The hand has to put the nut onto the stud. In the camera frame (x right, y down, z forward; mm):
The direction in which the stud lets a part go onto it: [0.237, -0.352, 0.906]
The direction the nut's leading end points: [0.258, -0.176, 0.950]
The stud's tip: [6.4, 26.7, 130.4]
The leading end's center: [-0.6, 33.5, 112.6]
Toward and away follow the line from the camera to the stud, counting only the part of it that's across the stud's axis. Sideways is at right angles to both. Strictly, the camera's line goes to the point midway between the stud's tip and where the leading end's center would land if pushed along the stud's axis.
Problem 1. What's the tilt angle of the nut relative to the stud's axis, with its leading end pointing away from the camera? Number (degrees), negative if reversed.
10
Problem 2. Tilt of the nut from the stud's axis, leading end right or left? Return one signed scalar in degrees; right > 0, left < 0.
4
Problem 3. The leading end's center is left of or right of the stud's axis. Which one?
left
